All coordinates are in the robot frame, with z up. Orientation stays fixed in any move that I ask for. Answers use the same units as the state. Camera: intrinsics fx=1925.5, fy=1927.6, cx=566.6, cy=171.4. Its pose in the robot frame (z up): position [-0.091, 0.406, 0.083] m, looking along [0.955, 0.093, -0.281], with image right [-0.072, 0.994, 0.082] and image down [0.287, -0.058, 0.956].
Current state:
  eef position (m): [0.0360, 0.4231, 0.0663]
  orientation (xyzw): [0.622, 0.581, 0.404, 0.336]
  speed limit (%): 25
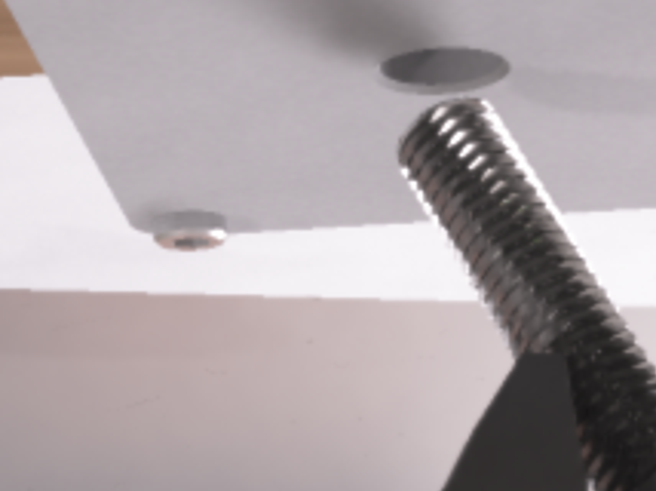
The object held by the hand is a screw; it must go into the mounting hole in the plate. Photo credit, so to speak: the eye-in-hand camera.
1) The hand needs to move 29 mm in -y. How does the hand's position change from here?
[0.0000, -0.0290, 0.0000]

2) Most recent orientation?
[0.622, 0.581, 0.404, 0.336]

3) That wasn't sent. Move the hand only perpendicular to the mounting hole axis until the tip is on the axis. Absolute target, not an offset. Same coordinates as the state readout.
[0.0366, 0.4233, 0.0663]
